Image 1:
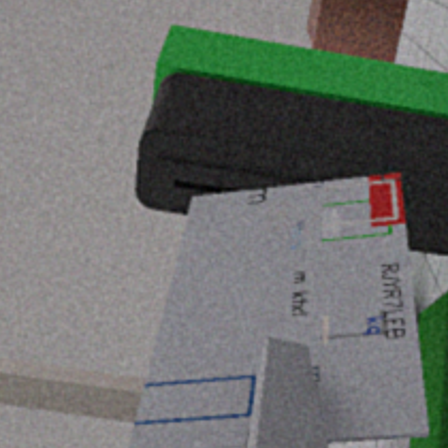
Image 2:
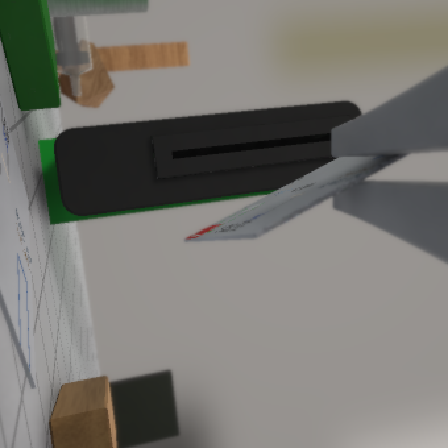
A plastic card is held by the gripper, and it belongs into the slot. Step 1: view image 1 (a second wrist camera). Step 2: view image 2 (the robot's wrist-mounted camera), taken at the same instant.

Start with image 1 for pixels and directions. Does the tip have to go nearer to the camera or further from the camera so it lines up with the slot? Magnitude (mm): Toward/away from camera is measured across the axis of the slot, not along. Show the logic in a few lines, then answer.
Image 1: tip at (294, 186), slot at (268, 198)
Image 2: tip at (266, 197), slot at (258, 145)
Let g be the gap along the axis, d the offset away from image 1's camera, and s the offset to the right in image 1
s ≈ 6.8 mm
In image 1 it looks -3.6 mm out along the axis: 0.5 g + 0.87 d - 0.02 s = -3.6
In image 2 it looks 15.0 mm across the axis (down is positive): -0.99 d - 0.14 s = 15.0
Solving: g = 21.1 mm, d = -16.1 mm
Final answer: further, 16.1 mm
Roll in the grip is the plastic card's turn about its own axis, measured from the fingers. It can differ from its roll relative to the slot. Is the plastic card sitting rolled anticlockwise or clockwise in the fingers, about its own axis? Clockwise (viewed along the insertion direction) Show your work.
Across its tip, its midline runs from (198, 197) to (394, 174)
Square in the fingers, that would run from (197, 160) to (388, 211)
So it's rolled about 25° anticlockwise
Final answer: anticlockwise
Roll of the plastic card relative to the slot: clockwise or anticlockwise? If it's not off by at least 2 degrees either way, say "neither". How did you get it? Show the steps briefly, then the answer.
Across its tip, its midline runs from (198, 197) to (394, 174)
Matched to the slot, that would run from (196, 169) to (391, 203)
So it's rolled about 19° anticlockwise
Final answer: anticlockwise
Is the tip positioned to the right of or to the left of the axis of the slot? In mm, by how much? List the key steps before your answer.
Tip at (294, 186), slot at (268, 198)
Gap along the axis ≈ 21.0 mm
Pushed straight in, it lands at (295, 149)
Its miss has a component of 23.9 px to the right
Scale that way ≈ 3.52 px/mm
Offset = 23.9 / 3.52 = 6.8 mm
Final answer: right, 6.8 mm
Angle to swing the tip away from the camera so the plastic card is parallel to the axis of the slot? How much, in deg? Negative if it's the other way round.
3
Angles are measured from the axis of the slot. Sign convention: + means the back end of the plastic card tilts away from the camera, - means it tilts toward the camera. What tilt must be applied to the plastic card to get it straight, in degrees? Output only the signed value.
-3
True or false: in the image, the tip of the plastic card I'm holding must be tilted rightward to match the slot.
False
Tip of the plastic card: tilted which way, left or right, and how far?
2° to the right
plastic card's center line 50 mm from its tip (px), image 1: (284, 312)
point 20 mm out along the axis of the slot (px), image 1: (266, 235)
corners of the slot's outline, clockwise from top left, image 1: (173, 179), (363, 209), (361, 217), (172, 186)
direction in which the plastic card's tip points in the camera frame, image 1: [0.06, -0.62, 0.78]
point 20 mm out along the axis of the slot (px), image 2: (273, 139)
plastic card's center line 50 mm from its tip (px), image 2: (322, 181)
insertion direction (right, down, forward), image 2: [-0.29, 0.02, 0.96]
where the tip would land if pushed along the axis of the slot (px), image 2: (251, 198)
